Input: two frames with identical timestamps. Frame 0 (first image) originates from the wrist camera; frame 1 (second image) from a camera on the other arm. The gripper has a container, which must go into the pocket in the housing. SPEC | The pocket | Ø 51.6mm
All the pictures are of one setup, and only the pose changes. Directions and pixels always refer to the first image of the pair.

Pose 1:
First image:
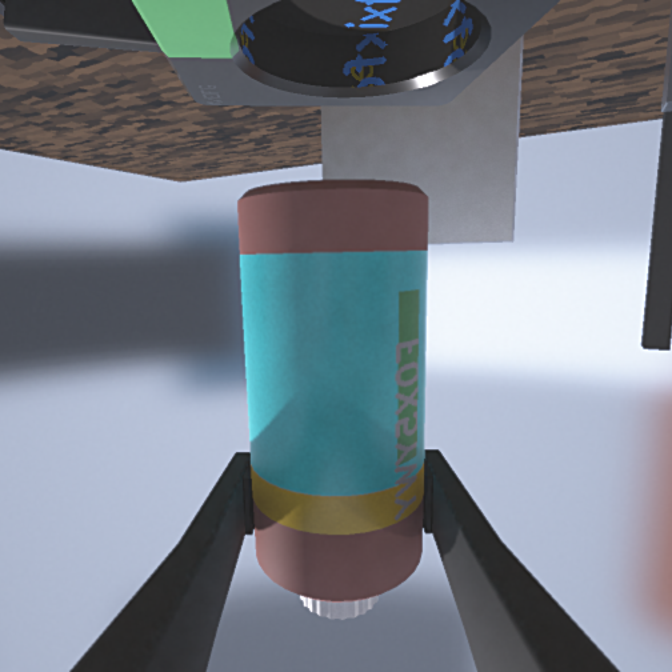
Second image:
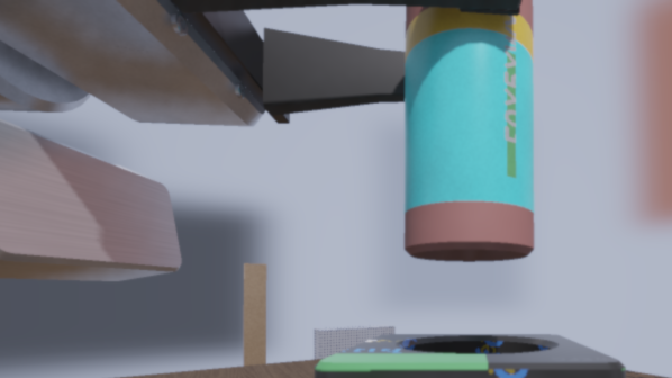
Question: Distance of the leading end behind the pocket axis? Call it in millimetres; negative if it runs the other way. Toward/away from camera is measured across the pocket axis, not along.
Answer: -3.5

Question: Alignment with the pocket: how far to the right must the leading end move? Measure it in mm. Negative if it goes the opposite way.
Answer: 6.1

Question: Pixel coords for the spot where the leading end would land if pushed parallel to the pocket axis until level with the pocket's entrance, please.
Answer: [329, 50]

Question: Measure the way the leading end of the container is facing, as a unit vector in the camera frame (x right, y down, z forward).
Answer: [-0.02, -0.98, -0.18]

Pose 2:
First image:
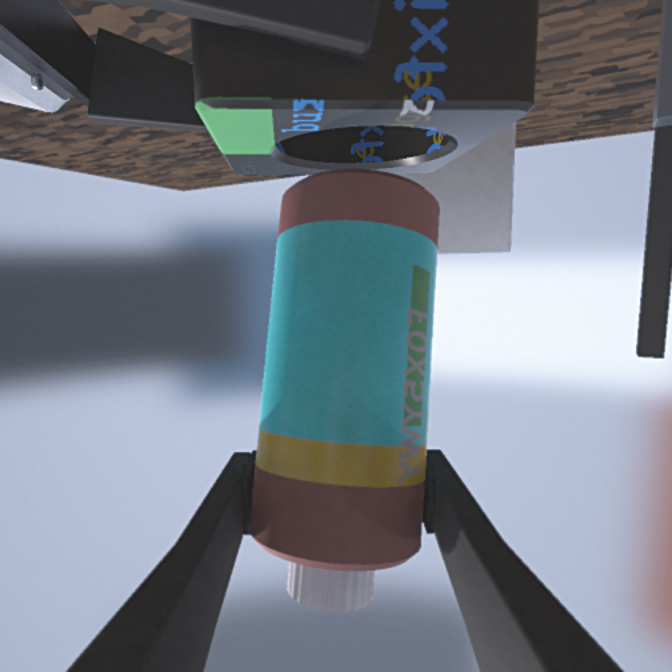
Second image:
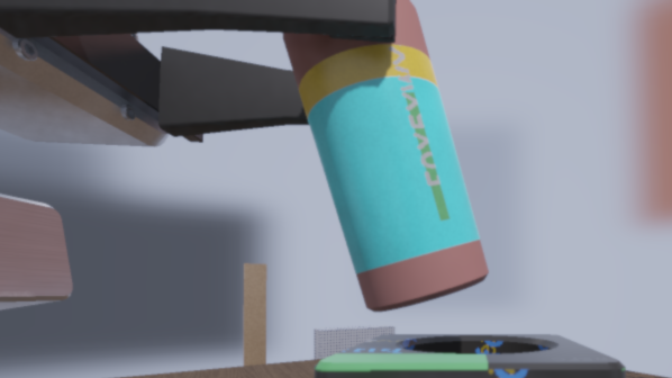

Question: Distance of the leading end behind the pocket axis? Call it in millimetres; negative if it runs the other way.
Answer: -16.3

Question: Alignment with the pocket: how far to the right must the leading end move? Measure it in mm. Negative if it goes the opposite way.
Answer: 0.7

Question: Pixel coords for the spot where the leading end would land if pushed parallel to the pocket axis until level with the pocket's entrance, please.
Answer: [359, 138]

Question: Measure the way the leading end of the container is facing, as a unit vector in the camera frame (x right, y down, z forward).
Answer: [0.08, -0.99, 0.12]

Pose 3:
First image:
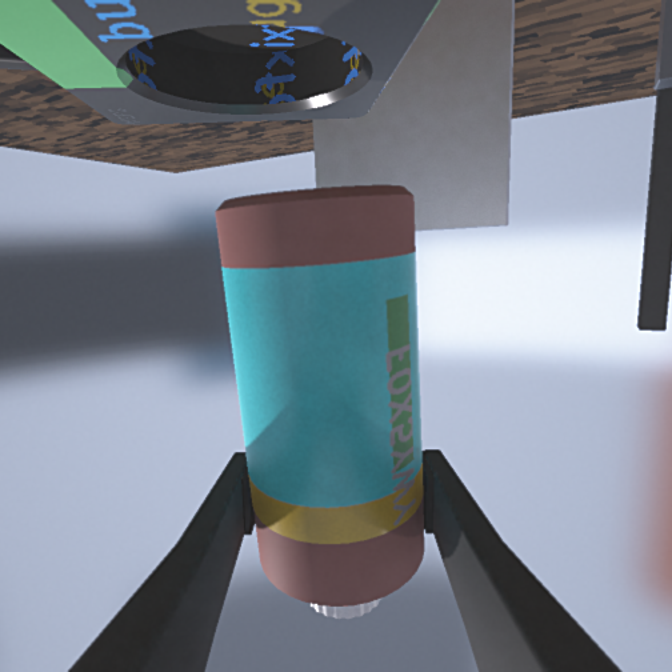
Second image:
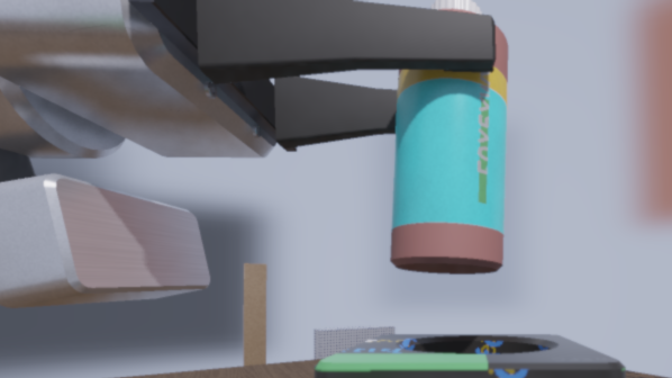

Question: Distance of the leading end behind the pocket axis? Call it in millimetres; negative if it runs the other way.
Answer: -11.1

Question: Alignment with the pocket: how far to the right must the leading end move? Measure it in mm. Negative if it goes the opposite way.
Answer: -12.6

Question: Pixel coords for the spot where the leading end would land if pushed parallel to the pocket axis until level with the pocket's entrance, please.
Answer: [307, 61]

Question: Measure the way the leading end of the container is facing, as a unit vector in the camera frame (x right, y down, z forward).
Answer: [-0.08, -0.97, -0.24]

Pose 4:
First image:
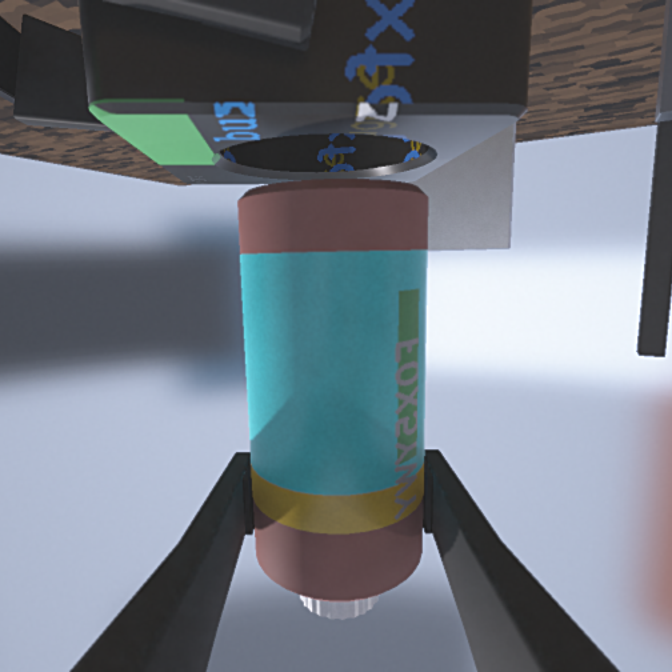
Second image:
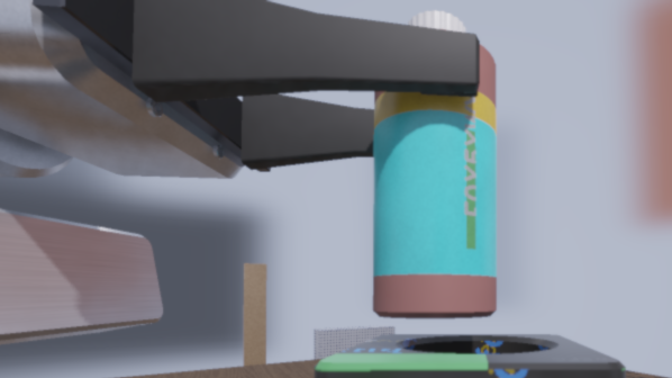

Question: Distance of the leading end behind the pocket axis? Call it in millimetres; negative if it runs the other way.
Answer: -14.3

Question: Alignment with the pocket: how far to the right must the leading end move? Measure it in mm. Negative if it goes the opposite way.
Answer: -1.7

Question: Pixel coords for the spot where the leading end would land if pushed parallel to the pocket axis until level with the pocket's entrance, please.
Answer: [331, 149]

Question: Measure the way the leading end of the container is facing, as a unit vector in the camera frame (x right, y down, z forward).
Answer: [-0.02, -0.98, -0.18]

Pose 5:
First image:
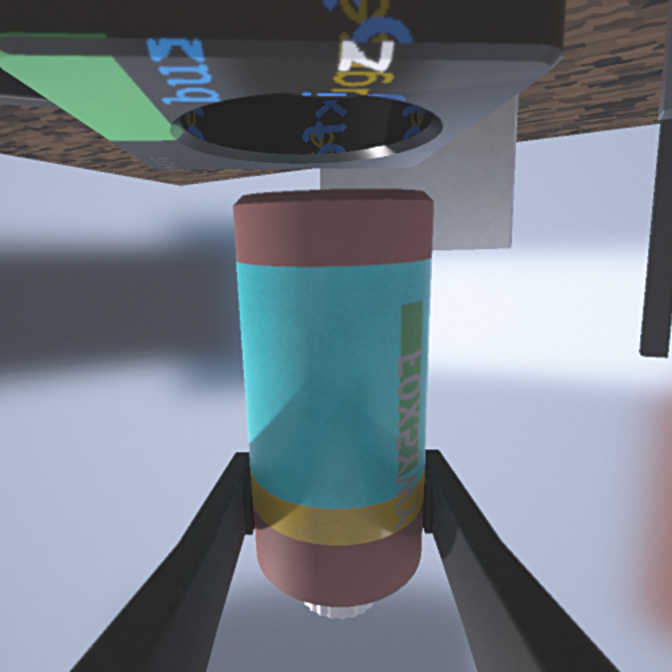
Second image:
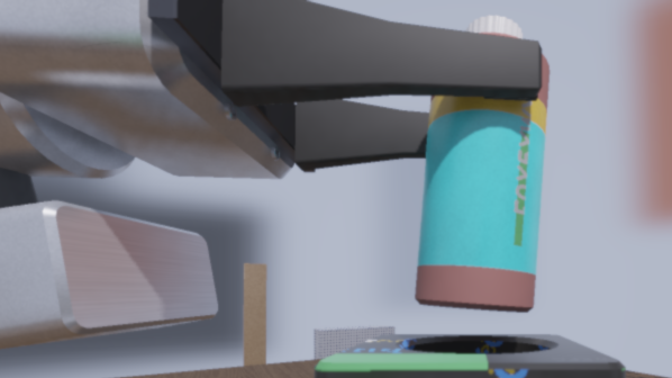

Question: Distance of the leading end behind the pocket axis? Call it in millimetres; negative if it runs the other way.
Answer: -0.7

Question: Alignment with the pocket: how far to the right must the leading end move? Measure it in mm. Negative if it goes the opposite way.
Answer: -5.0

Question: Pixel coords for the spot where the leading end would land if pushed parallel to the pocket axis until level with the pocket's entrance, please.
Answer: [331, 136]

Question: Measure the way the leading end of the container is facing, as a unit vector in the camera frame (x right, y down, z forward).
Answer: [-0.02, -0.97, -0.25]
